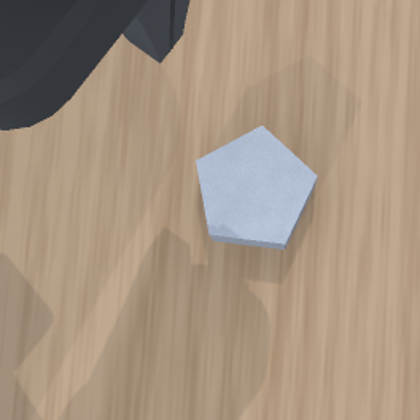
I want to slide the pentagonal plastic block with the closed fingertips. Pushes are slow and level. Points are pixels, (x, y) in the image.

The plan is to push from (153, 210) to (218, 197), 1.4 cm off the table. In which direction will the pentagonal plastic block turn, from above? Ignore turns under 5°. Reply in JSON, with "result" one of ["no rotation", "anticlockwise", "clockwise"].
{"result": "no rotation"}
